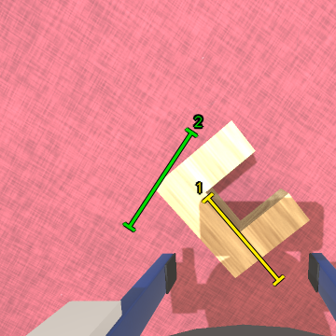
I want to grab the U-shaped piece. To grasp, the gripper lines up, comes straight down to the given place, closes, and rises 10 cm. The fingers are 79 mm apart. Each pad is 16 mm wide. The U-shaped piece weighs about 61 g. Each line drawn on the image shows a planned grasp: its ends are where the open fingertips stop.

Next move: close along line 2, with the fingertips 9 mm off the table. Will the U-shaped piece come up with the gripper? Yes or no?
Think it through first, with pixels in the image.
Open fingertips: (129, 227) and (191, 132)
Way in: clear.
The fingers overlap it by 22 mm from their tips.
They meet a corner or a slope.
That's too steep for friction to hold.
Answer: No
